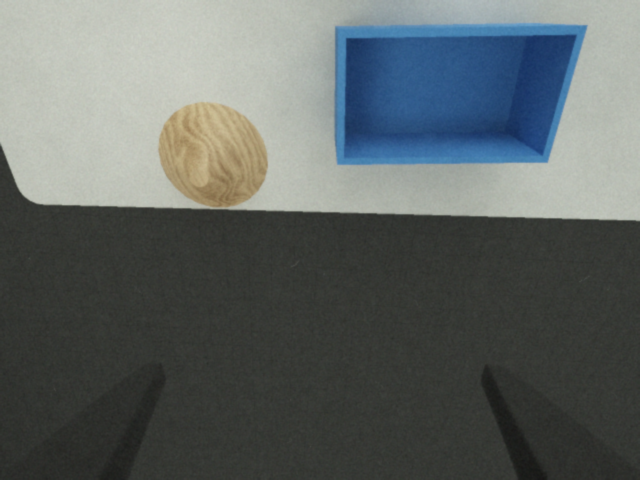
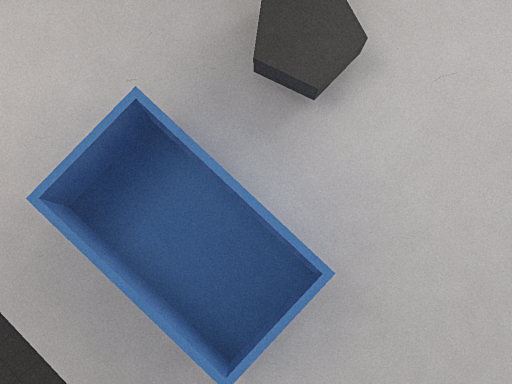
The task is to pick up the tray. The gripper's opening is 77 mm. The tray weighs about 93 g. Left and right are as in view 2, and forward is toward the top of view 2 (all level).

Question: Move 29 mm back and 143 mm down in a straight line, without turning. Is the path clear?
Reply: Yes
